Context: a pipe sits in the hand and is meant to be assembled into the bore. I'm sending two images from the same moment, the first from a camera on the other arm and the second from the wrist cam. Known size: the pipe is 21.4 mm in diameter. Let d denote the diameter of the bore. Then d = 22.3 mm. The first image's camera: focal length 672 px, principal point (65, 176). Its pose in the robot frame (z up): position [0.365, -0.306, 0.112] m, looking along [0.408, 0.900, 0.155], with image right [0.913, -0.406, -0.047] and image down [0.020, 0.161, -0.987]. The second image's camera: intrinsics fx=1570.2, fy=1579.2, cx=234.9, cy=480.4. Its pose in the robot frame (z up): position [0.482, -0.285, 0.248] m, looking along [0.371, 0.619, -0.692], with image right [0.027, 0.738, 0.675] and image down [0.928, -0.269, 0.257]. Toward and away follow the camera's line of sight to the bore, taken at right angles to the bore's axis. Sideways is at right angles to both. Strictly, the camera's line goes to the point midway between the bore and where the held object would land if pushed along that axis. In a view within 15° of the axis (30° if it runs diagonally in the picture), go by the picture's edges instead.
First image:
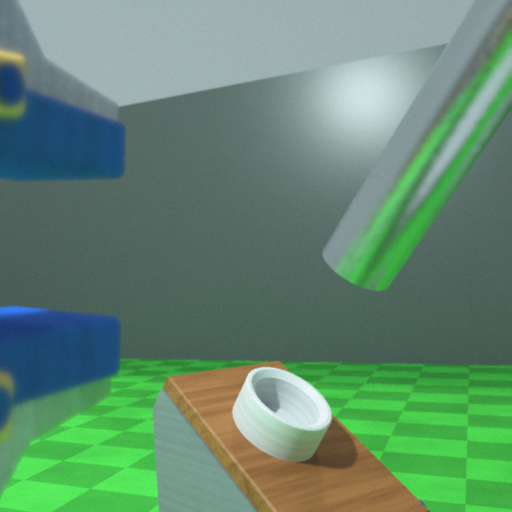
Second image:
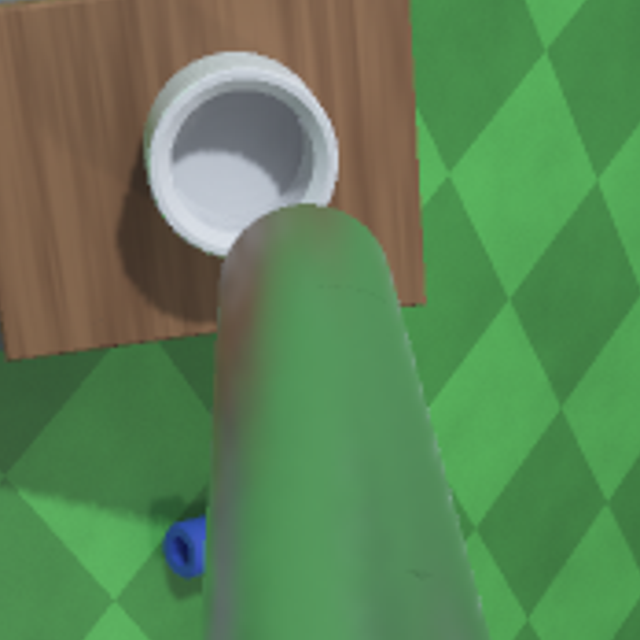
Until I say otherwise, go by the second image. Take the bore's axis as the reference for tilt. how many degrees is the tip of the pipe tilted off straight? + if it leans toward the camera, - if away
-3°
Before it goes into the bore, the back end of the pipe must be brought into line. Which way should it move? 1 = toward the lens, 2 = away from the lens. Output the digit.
2
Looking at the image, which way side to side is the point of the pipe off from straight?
Right
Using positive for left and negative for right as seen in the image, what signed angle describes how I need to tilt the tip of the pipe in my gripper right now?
6°
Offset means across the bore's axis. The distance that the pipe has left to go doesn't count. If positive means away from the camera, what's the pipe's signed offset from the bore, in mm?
+3.4 mm
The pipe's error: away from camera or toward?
Away from the camera.
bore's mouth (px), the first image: (289, 396)
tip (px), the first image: (355, 267)
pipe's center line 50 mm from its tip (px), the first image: (445, 127)
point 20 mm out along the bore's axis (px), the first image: (313, 349)
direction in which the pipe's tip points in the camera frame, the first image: [-0.29, 0.83, 0.48]
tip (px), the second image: (305, 288)
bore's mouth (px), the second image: (243, 166)
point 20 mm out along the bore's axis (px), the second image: (259, 201)
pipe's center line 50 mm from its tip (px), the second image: (322, 451)
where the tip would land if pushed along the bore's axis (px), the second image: (257, 184)
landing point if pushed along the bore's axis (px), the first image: (292, 391)
